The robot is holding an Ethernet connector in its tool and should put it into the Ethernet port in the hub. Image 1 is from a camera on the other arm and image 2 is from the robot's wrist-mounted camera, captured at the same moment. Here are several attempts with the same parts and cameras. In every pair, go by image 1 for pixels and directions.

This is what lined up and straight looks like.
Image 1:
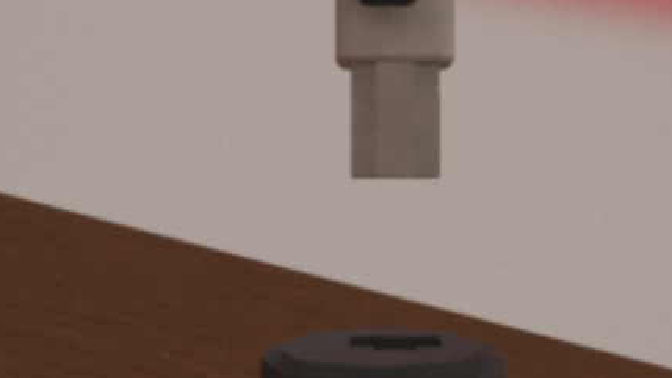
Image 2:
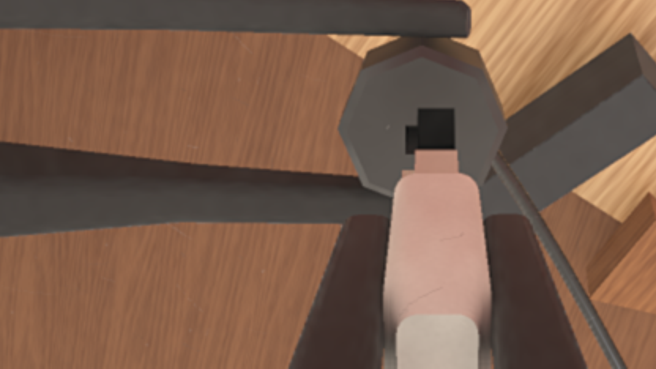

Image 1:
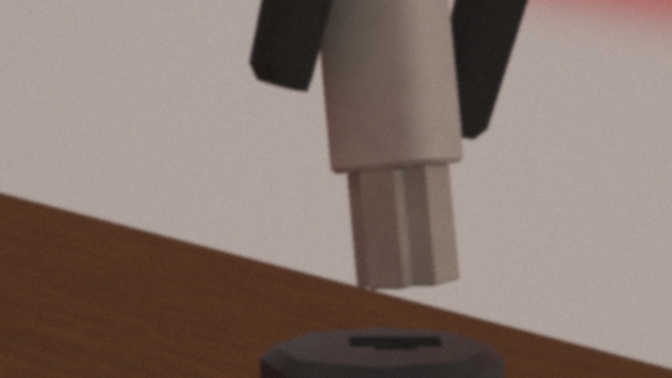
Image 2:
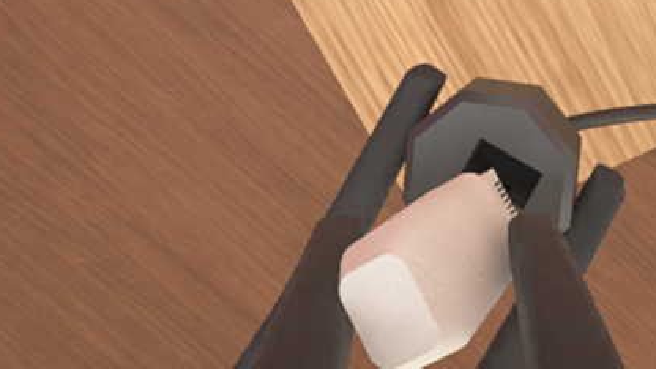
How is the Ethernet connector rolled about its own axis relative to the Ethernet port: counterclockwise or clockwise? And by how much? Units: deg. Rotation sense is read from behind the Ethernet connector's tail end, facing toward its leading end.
31° clockwise

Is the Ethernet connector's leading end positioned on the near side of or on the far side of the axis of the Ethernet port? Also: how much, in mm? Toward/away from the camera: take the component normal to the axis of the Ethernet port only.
3.5 mm to the near side

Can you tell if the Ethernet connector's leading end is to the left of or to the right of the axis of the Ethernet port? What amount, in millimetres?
1.8 mm right

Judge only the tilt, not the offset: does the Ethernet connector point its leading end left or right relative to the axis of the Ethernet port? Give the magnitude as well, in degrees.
5° right
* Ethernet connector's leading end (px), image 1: [408, 283]
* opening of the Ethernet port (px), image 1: [394, 341]
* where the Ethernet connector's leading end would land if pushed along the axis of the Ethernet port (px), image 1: [408, 346]

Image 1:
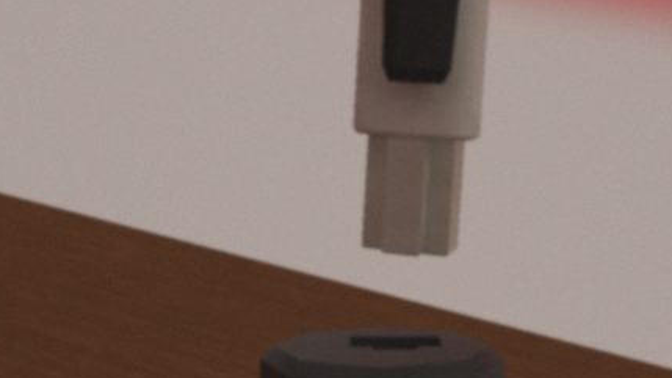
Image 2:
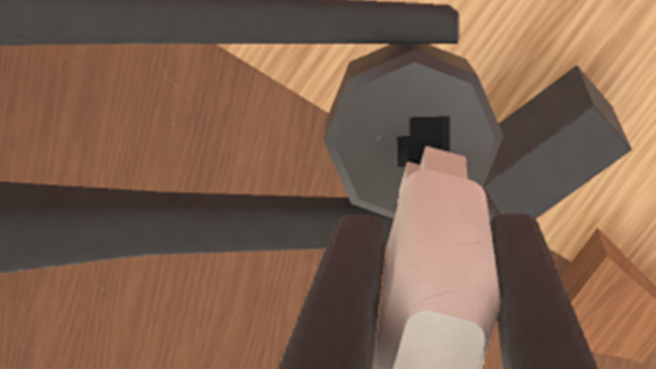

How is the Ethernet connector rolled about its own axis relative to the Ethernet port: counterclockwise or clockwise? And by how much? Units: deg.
15° clockwise

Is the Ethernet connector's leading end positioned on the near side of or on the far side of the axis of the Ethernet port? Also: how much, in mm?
0.1 mm to the near side

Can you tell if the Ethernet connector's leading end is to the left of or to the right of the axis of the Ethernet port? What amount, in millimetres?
2.0 mm right

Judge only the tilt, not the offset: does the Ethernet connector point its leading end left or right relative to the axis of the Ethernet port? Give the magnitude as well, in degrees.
4° left
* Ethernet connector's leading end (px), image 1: [410, 248]
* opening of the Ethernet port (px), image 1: [394, 341]
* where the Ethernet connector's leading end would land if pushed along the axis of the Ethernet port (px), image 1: [410, 341]

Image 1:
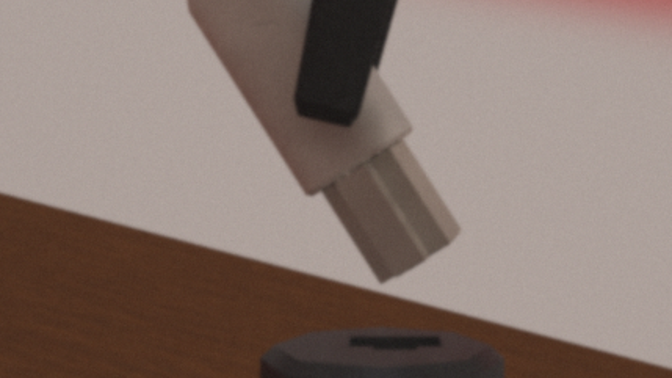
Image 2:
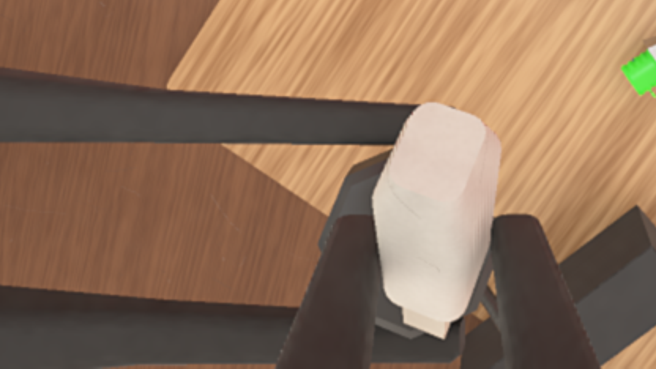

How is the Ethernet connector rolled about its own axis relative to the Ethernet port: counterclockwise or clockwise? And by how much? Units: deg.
22° clockwise

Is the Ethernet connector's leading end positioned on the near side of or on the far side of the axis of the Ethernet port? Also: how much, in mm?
2.1 mm to the far side

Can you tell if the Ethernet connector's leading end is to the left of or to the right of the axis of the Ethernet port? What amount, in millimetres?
3.6 mm right

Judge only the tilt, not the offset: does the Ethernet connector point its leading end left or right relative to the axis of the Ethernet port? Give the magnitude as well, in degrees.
33° right
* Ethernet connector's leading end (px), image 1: [422, 257]
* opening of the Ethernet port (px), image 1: [394, 341]
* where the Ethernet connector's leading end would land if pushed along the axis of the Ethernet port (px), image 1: [422, 338]

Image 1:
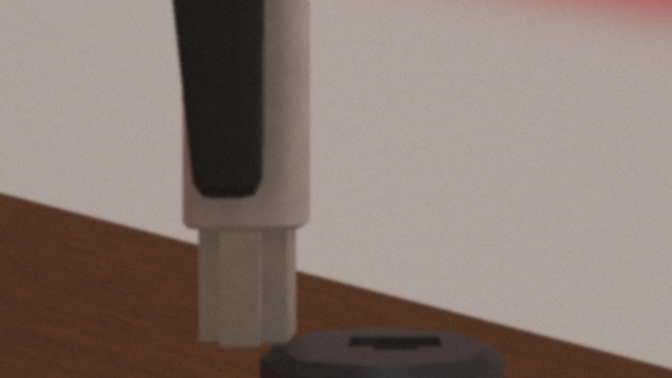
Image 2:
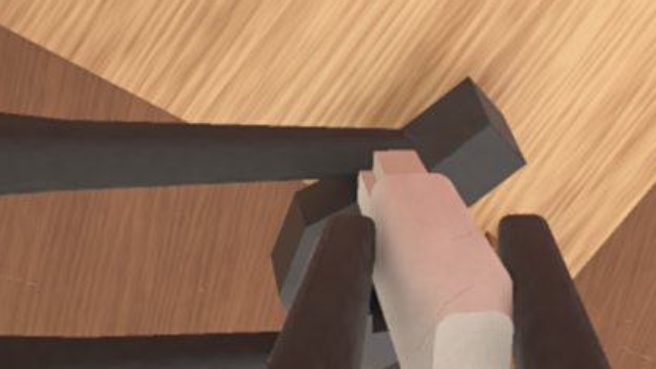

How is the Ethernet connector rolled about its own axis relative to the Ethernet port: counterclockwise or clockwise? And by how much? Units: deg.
4° clockwise

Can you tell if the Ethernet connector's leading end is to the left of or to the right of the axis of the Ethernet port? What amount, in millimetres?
19.4 mm left
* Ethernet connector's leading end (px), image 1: [248, 338]
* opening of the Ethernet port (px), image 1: [394, 341]
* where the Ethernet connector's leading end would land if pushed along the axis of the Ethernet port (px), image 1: [248, 341]

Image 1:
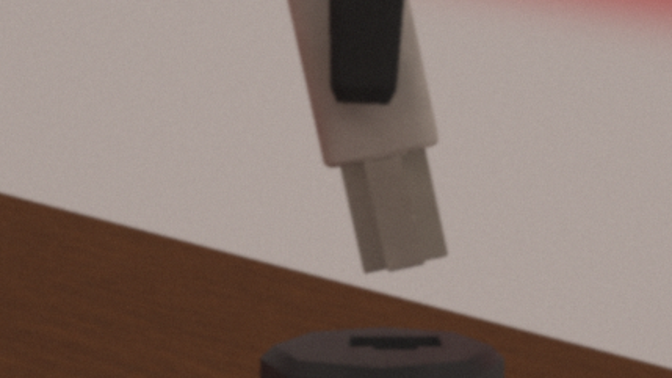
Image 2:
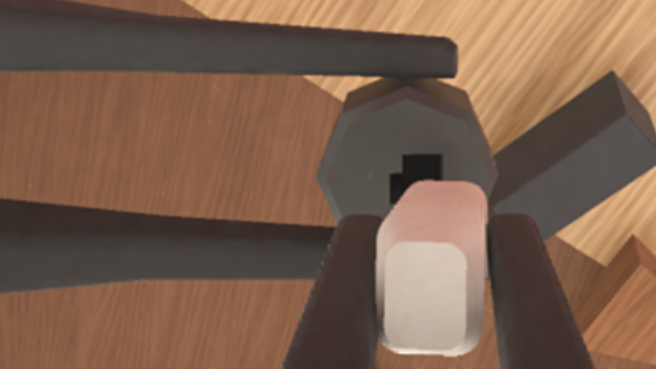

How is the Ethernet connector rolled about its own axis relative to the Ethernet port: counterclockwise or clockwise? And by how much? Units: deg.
1° clockwise

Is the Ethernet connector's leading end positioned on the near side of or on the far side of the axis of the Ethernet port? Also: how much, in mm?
4.3 mm to the far side

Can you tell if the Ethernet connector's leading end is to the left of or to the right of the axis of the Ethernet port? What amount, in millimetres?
1.5 mm right

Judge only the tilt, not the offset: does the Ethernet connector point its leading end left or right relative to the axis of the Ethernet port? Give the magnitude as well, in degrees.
12° right
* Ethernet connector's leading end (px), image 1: [405, 260]
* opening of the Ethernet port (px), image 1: [394, 341]
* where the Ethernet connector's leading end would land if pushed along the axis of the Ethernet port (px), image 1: [405, 335]
